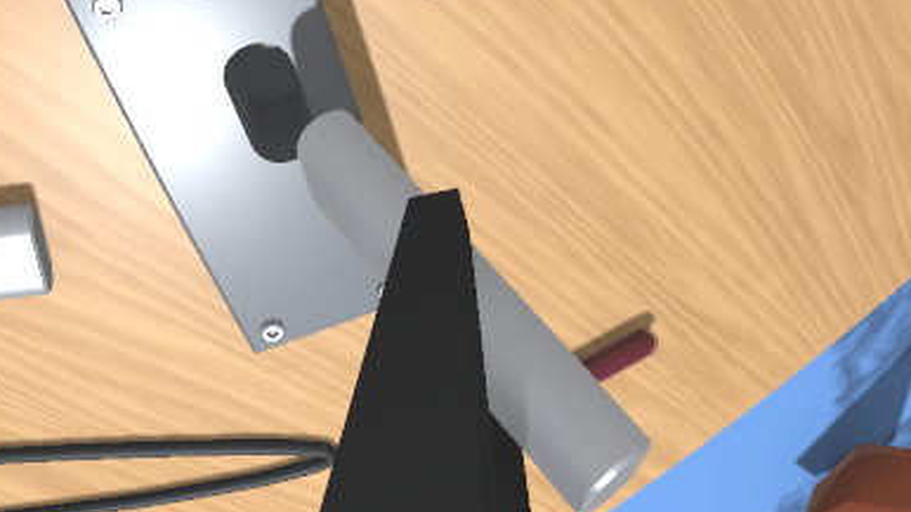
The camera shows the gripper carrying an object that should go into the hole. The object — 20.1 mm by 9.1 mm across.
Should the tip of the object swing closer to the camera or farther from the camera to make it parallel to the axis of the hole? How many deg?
Farther, 19 degrees
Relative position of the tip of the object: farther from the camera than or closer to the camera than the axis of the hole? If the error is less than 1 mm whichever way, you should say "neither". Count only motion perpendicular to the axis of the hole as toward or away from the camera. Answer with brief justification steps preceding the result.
Tip at (329, 156), hole at (271, 105)
Gap along the axis ≈ 12.3 mm
Pushed straight in, it lands at (316, 114)
Its miss has a component of 20.2 px farther from the camera
Scale that way ≈ 5.66 px/mm
Offset = 20.2 / 5.66 = 3.6 mm
Final answer: Farther
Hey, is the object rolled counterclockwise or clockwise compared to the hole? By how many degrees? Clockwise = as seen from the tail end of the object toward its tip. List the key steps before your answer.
Across its tip, its midline runs from (306, 171) to (351, 142)
Matched to the hole, that would run from (306, 171) to (351, 142)
So it's rolled about 0°
Final answer: 0 degrees
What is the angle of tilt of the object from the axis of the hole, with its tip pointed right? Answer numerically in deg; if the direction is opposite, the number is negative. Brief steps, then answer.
Tip at (329, 156)
50 mm back along its center line: (565, 425)
If it were straight, that would be at (413, 431)
The difference has a component of 165.1 px right
At about 9.19 px/mm, that's 165.1 / 9.19 = 18.0 mm
Its tail end leans asin(18.0 / 50) = 21° that way, so its tip points left
Final answer: -21
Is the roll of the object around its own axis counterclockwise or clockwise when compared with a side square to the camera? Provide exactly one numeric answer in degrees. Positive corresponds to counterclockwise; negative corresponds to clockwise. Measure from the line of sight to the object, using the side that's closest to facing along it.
-15
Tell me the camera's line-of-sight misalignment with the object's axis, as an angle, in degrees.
56 degrees
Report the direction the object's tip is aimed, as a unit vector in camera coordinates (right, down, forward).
[-0.58, -0.68, 0.45]
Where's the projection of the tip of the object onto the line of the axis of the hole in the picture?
(280, 147)
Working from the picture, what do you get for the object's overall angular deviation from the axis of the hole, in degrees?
28 degrees
